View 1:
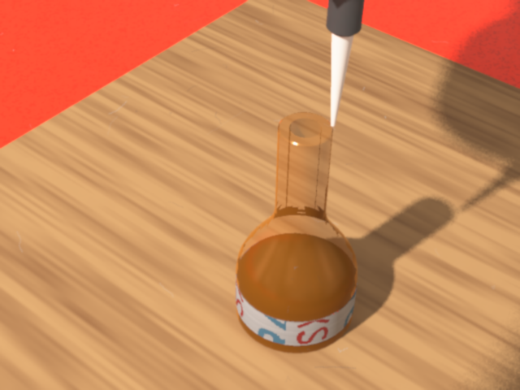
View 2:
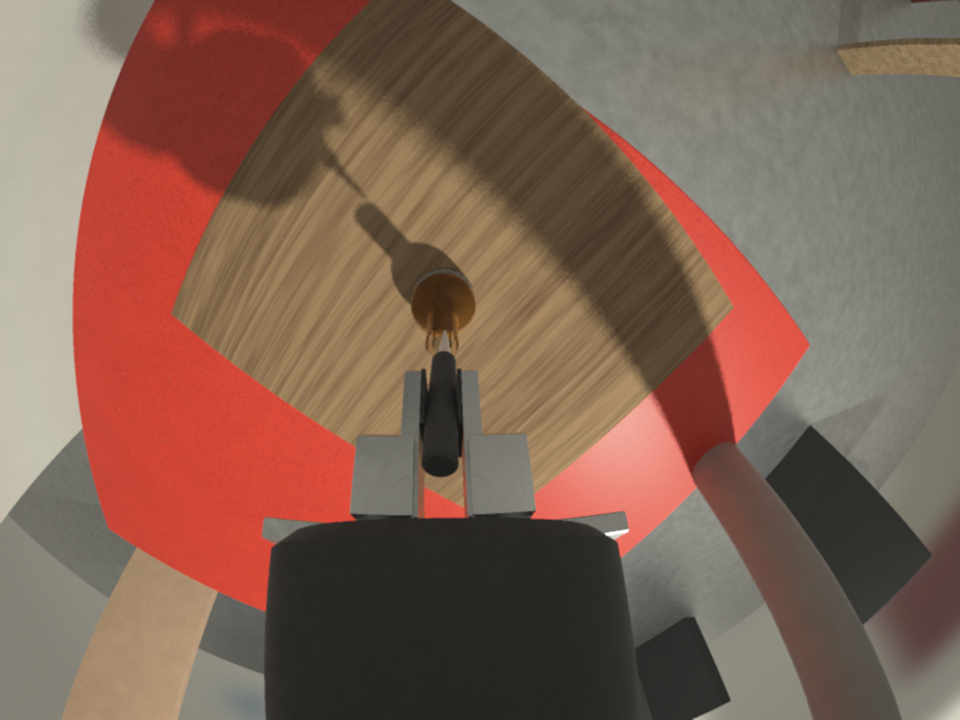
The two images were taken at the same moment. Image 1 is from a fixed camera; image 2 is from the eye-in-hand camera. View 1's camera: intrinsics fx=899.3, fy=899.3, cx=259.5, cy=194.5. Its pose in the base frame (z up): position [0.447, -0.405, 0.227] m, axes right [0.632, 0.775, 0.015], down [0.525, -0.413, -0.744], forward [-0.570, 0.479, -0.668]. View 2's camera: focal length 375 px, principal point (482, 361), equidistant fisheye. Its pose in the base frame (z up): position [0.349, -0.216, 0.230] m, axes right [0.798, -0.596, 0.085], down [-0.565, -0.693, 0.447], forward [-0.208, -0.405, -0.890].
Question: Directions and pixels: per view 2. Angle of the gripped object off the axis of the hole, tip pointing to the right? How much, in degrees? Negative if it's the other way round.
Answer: 1
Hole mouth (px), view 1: (305, 127)
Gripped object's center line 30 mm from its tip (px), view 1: (343, 29)
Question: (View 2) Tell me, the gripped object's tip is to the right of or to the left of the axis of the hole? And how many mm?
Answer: Right, 1 mm
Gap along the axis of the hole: 2 mm
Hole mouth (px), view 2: (442, 344)
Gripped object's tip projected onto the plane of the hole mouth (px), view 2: (445, 329)
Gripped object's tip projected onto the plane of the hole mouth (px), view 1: (332, 131)
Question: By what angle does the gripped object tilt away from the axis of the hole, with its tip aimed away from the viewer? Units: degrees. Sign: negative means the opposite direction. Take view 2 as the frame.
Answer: 1
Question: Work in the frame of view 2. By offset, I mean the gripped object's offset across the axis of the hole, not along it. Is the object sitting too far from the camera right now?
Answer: No
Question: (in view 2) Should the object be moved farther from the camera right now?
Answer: Yes
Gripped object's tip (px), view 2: (445, 331)
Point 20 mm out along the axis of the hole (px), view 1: (309, 67)
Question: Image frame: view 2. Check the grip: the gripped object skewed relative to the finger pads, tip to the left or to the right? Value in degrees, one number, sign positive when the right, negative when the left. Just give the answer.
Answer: 1
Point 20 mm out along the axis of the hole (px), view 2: (441, 365)
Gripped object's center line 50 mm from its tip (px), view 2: (442, 388)
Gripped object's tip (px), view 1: (333, 125)
